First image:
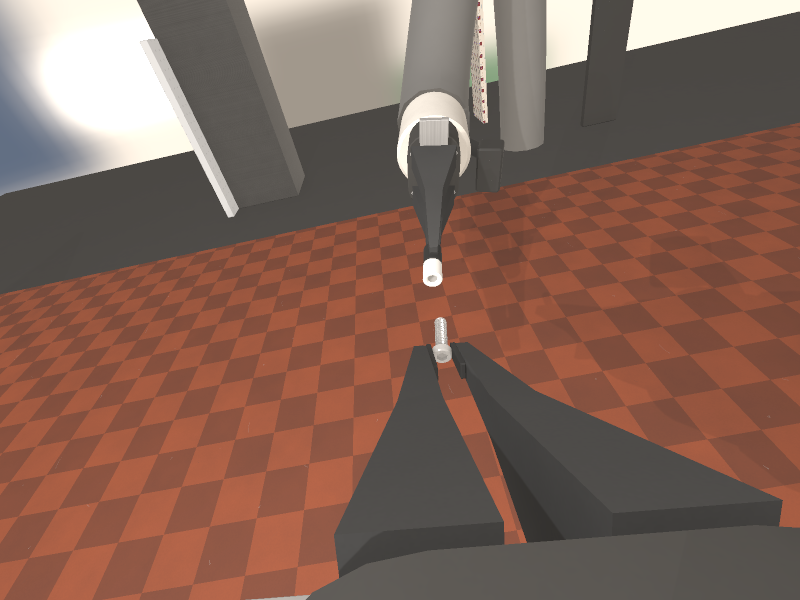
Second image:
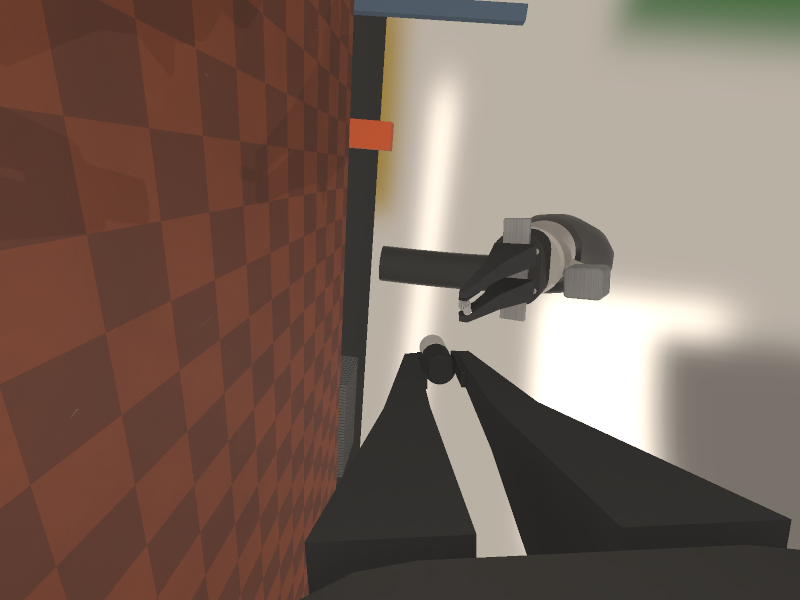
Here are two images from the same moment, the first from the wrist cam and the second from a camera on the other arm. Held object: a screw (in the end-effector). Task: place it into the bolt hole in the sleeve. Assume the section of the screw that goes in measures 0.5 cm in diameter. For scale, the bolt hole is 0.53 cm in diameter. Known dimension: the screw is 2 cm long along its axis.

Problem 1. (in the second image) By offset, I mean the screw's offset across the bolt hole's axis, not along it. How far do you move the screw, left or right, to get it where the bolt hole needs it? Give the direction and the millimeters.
26.4 mm left

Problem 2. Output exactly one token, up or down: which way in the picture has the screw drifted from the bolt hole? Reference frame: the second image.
up

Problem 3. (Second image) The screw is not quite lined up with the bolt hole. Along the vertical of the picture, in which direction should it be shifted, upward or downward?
Downward

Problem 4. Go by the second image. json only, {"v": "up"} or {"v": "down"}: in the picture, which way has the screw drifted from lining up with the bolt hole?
{"v": "up"}

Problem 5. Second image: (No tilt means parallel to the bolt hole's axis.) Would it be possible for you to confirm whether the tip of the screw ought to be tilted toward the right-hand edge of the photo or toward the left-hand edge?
It ought to be tilted toward the right-hand edge.
